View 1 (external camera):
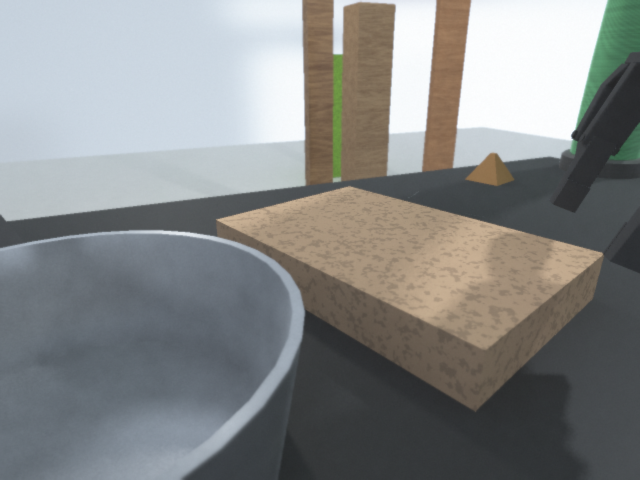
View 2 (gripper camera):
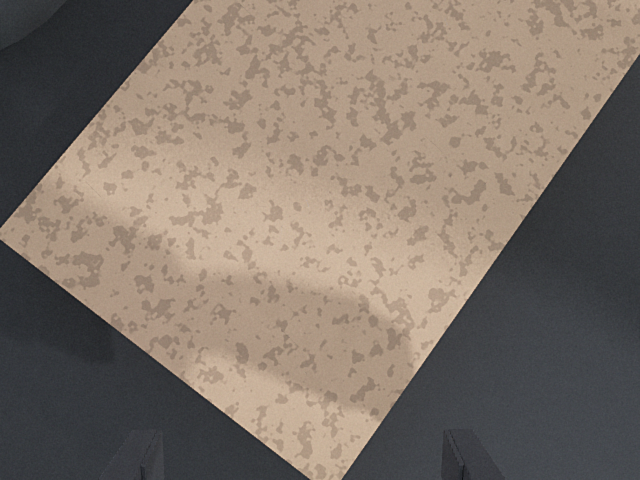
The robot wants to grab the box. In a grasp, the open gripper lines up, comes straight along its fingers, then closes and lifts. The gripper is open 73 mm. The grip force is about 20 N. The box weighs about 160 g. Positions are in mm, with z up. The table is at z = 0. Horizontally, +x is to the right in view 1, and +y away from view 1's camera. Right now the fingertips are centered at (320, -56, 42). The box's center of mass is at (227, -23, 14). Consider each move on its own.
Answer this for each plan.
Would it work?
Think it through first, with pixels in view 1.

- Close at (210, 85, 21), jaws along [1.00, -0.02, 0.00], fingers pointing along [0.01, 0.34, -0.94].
Open fingertips: (306, 195) and (394, 194)
Their height above the table: 21 mm
Way in: clear.
The fingers overlap it by 9 mm from their tips.
They meet a corner or a slope.
That's too steep for friction to hold.
Answer: No

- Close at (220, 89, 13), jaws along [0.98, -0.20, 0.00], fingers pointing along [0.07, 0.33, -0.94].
Open fingertips: (318, 200) and (404, 205)
Their height above the table: 13 mm
Way in: clear.
The fingers overlap it by 18 mm from their tips.
They only catch its edge, so the first finger pushes it aside.
Answer: No
